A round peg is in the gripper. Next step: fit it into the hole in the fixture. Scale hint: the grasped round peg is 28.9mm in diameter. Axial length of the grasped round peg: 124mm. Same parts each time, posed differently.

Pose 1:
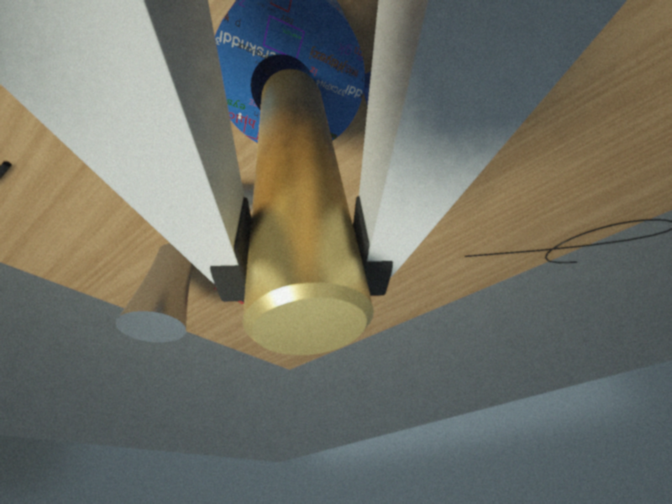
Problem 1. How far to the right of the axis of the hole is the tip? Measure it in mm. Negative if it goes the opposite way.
4.1

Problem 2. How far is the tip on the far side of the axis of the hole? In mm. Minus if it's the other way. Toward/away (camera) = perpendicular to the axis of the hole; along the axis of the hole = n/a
2.9
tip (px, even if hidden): [292, 100]

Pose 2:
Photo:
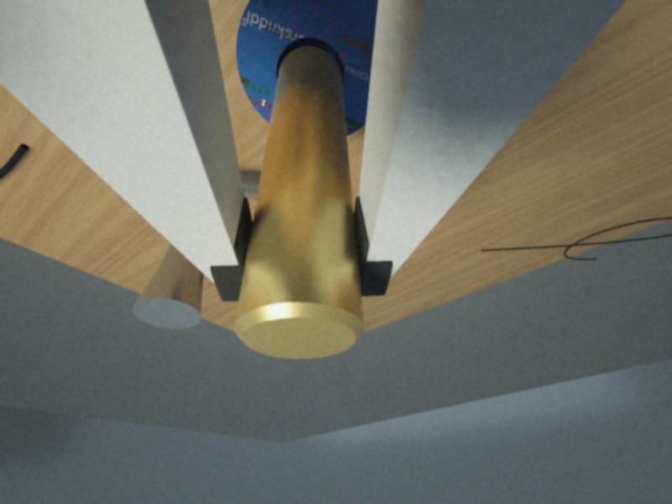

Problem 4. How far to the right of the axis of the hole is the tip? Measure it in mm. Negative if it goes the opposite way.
-0.1

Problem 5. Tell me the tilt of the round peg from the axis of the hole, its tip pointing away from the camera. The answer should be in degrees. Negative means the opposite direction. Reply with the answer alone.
-3

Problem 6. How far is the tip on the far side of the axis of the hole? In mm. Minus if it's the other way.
0.8
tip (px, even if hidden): [310, 79]

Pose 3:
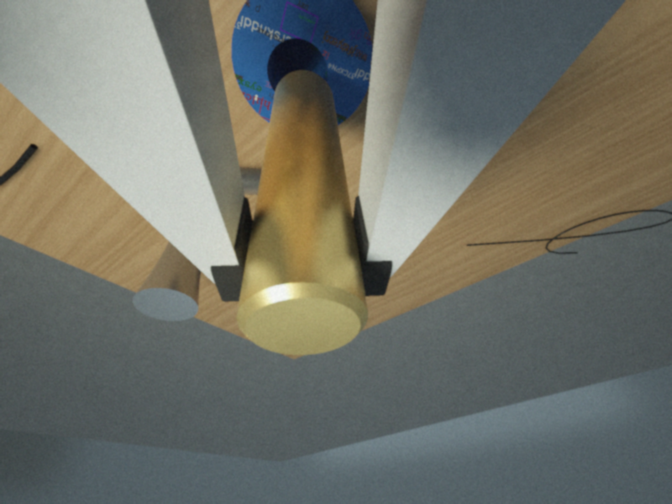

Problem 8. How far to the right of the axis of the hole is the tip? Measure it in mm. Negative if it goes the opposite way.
3.2

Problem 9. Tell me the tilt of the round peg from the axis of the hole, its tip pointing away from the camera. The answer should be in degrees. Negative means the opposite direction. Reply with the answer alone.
0

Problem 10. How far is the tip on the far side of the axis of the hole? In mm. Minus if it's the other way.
5.6
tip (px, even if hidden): [304, 101]

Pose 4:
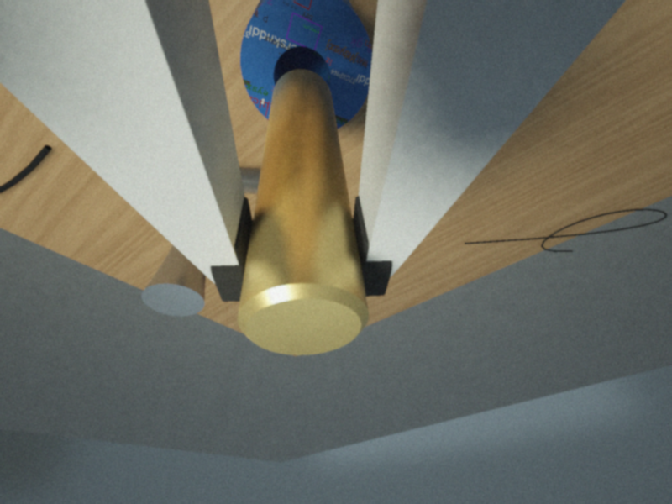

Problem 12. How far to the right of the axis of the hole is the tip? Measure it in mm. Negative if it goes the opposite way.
0.1

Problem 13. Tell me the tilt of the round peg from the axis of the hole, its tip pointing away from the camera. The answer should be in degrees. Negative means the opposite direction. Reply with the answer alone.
0

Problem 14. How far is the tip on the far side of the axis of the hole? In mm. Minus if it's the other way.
0.1
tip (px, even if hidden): [302, 100]

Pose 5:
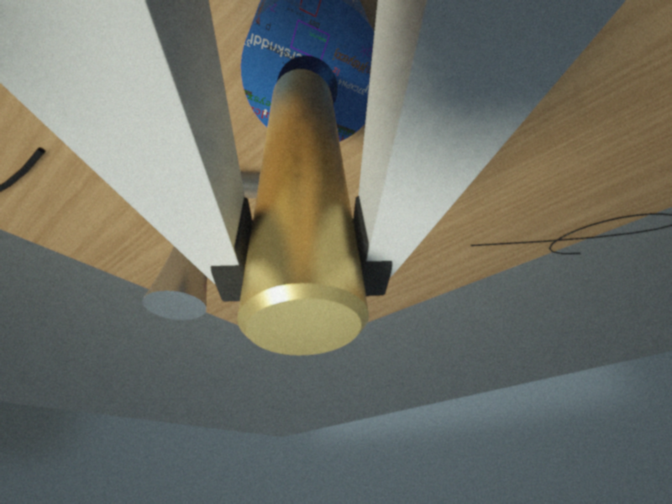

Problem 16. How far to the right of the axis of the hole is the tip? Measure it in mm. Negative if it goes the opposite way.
-2.4

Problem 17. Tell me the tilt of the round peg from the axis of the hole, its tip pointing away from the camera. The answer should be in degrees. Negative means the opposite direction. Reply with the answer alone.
3
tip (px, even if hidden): [302, 100]

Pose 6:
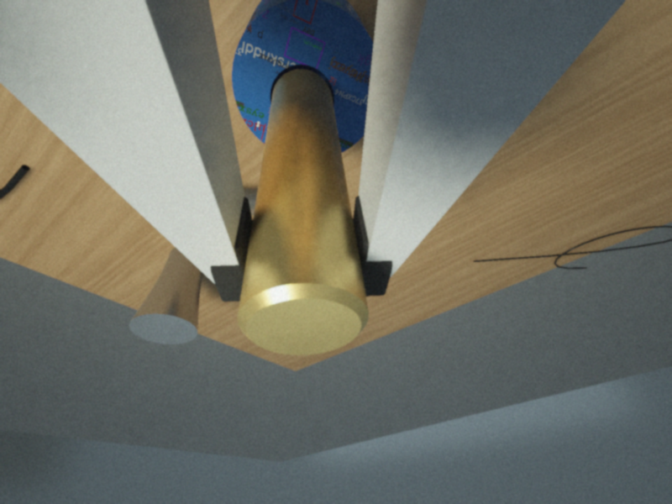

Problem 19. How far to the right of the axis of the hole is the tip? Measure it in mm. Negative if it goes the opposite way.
0.0

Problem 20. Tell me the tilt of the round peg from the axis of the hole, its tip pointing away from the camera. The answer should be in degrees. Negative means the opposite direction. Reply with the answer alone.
0

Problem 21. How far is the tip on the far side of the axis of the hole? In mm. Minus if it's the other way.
0.0
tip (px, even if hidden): [302, 100]

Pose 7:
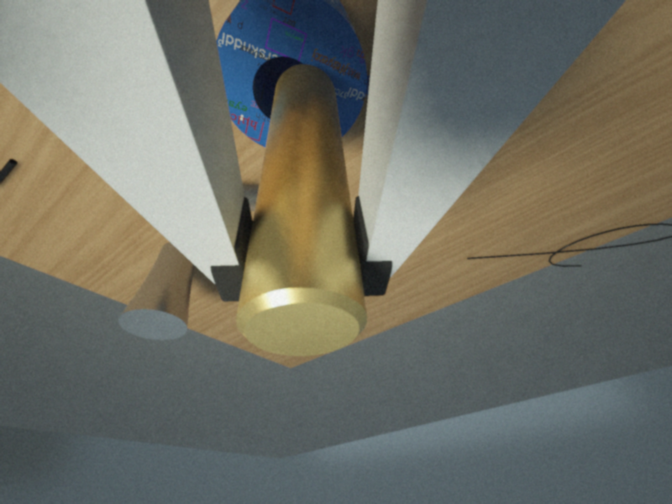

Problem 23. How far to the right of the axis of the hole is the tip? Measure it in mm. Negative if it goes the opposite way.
9.6

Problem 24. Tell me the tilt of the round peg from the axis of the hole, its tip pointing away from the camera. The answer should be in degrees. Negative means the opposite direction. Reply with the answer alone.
-1
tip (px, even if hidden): [305, 95]

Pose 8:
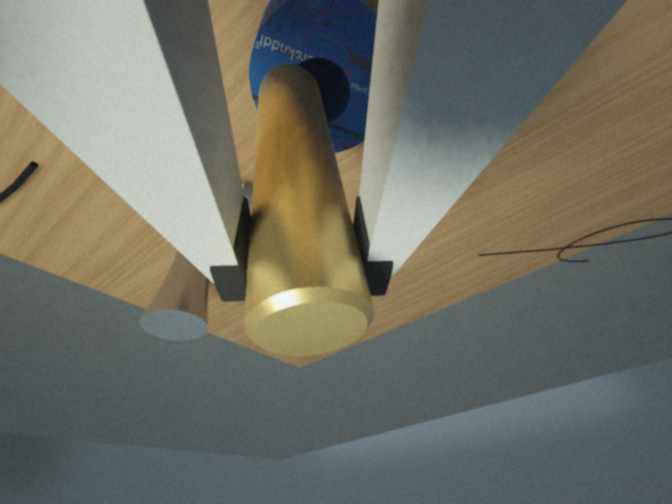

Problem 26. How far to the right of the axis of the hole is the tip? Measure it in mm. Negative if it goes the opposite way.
-13.9

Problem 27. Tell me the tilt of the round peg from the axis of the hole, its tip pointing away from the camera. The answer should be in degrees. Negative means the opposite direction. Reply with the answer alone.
-1

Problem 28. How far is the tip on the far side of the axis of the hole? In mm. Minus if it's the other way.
-0.4
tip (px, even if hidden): [289, 95]
